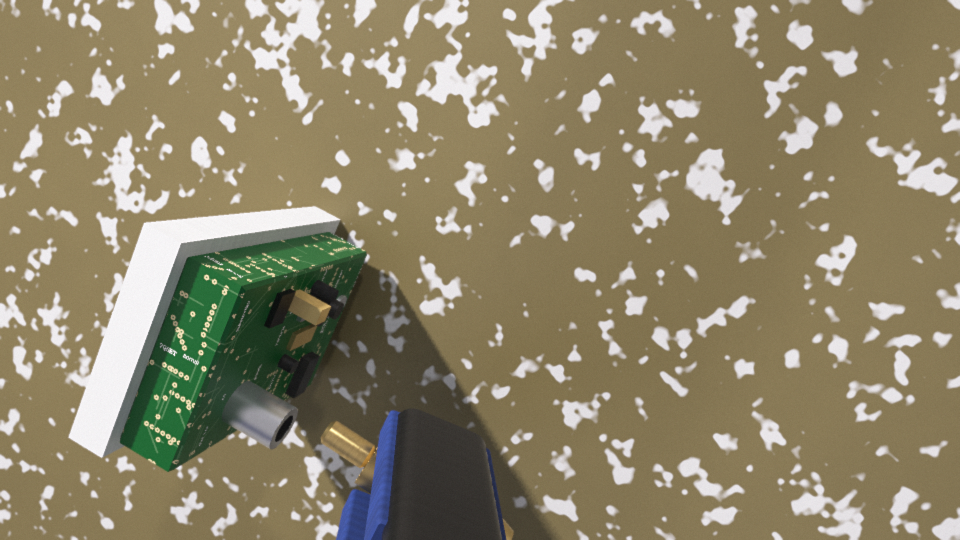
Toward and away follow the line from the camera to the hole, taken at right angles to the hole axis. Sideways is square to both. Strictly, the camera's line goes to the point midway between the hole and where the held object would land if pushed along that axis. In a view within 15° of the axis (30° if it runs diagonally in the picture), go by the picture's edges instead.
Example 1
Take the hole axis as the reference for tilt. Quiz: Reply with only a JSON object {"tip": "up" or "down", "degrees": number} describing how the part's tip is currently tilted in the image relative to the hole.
{"tip": "up", "degrees": 3.1}
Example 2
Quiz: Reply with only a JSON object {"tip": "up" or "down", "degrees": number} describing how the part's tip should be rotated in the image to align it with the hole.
{"tip": "down", "degrees": 3.1}
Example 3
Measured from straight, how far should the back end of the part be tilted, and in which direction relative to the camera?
9.8°, toward the camera
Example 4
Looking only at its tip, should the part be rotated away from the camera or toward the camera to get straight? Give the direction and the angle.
Away from the camera, 9.8°
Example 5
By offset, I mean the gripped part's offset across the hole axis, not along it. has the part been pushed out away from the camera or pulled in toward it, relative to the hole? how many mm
pulled in toward the camera, 2.7 mm
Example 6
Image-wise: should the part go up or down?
Down
